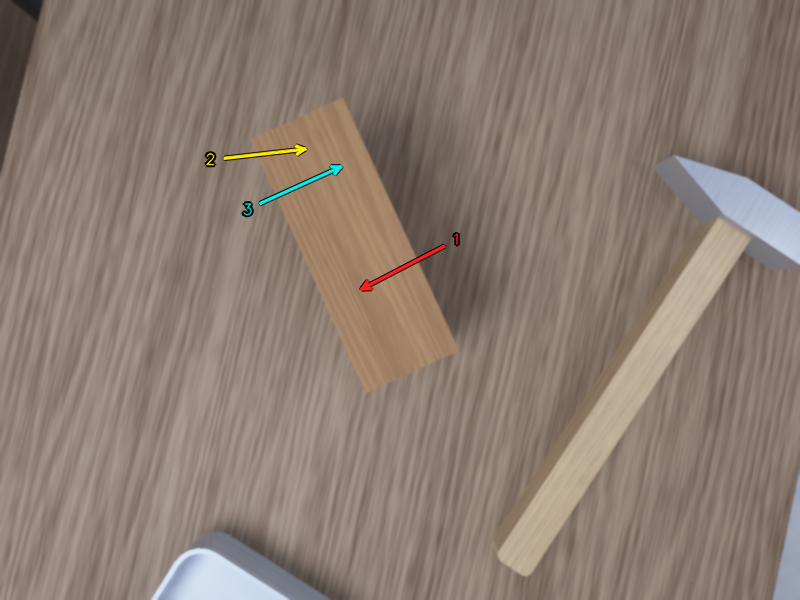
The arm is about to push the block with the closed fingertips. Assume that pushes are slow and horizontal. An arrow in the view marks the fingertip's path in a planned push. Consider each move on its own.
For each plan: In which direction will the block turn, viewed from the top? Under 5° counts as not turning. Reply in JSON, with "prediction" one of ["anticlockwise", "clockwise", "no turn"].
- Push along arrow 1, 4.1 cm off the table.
{"prediction": "clockwise"}
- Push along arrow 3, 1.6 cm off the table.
{"prediction": "clockwise"}
